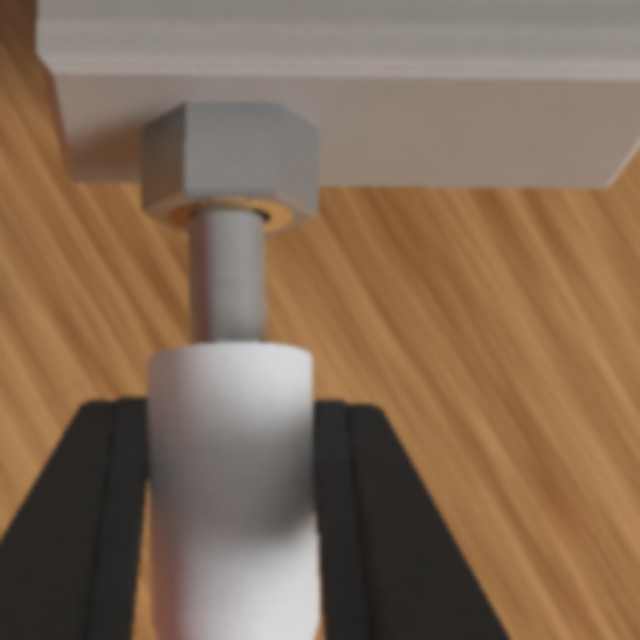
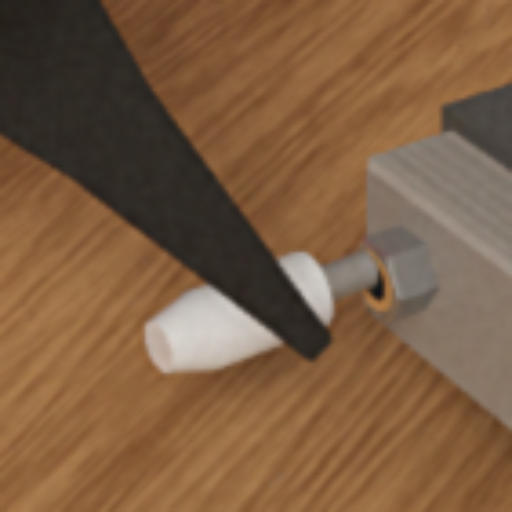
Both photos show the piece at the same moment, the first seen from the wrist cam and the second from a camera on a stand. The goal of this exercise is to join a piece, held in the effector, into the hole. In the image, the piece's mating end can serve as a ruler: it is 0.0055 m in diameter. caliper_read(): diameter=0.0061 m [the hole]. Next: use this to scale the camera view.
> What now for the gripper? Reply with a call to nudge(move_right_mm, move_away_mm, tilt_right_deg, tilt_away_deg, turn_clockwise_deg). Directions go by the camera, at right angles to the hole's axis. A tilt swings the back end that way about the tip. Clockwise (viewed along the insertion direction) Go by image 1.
nudge(0.3, 2.3, -2, -1, 0)
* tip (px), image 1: (225, 210)
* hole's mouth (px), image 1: (230, 217)
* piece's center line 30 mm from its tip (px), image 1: (235, 626)
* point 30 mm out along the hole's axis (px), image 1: (228, 625)
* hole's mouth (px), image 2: (374, 281)
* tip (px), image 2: (371, 267)
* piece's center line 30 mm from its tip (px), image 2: (198, 332)
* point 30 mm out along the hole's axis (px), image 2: (198, 342)
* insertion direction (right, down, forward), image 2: [0.87, -0.28, 0.40]
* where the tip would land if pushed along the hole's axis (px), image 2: (373, 266)
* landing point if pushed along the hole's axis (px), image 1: (225, 208)
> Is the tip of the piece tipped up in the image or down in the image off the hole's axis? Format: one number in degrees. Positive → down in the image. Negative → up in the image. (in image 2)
-1
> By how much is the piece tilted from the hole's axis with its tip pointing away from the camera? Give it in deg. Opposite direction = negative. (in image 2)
1
